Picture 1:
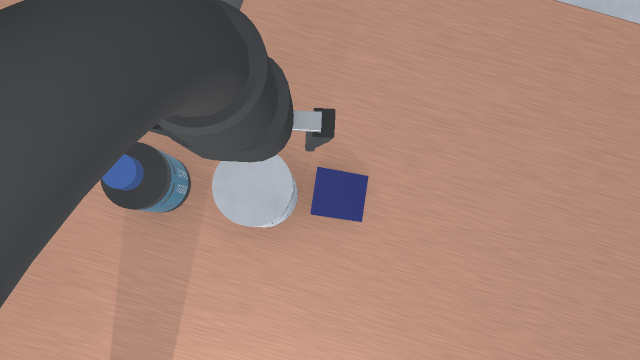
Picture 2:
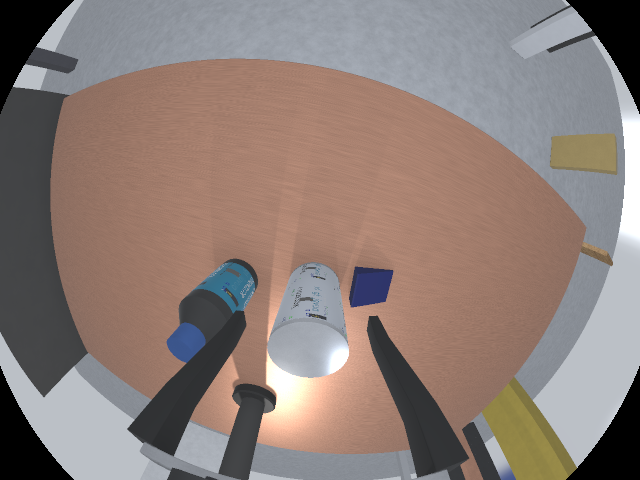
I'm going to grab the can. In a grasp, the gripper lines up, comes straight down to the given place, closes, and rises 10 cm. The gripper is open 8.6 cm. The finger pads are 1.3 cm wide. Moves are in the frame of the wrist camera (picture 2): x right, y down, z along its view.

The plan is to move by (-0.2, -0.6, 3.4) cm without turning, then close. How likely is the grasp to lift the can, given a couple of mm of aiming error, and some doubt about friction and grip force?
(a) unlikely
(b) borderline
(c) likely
a

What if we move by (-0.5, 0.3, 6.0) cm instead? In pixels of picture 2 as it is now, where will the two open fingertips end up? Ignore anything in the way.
(261, 299) and (349, 302)

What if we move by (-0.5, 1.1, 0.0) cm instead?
(240, 331) and (360, 337)

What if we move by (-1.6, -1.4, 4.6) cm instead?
(245, 285) and (339, 289)

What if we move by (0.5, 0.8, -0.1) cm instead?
(252, 330) and (373, 334)

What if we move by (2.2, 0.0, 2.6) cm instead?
(281, 309) and (386, 310)

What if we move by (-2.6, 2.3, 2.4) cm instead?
(228, 330) and (328, 338)

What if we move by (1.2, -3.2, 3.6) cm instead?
(271, 269) and (373, 271)

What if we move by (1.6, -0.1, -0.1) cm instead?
(266, 319) and (390, 321)
